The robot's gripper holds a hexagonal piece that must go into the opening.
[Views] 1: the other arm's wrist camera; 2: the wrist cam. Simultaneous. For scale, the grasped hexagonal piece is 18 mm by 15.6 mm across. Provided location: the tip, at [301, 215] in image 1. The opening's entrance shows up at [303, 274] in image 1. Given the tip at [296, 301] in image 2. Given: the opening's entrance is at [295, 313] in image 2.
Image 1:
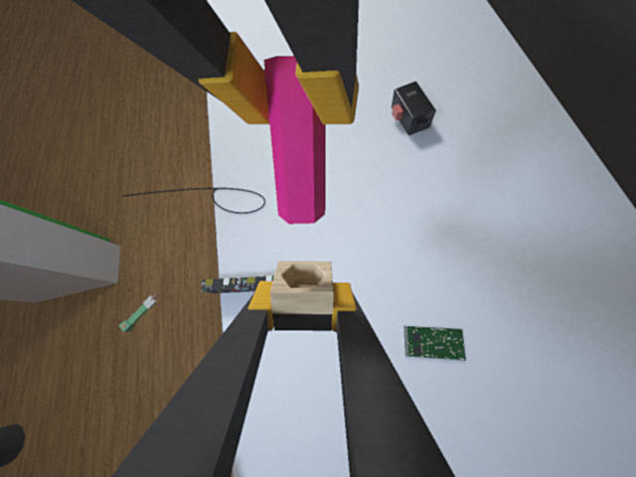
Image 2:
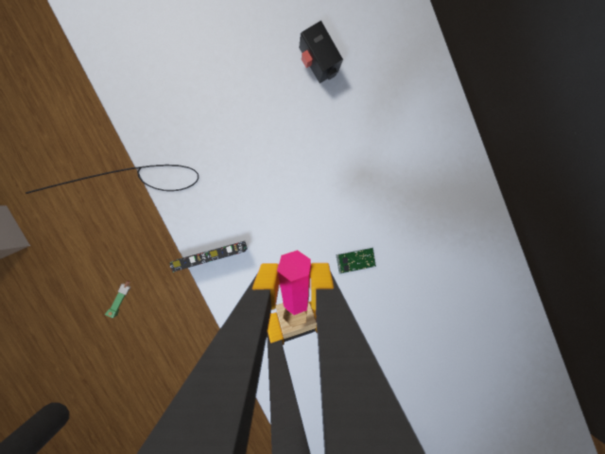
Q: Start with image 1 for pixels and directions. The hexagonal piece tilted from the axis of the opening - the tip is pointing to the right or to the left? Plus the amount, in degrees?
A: Right, 1 deg
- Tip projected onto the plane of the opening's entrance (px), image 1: [303, 278]
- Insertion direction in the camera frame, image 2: [-0.02, 0.62, 0.78]
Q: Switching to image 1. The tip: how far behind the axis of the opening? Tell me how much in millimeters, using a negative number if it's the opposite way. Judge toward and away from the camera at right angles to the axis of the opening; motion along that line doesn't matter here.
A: -2.7
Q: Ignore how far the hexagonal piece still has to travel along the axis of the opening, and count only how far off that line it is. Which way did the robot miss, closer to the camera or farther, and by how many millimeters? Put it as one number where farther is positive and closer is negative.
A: -2.7 mm
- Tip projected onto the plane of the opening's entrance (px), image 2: [296, 317]
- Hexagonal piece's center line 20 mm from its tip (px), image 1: [299, 161]
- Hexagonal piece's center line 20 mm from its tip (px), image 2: [295, 288]
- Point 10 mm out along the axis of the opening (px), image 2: [295, 309]
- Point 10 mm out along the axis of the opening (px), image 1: [303, 255]
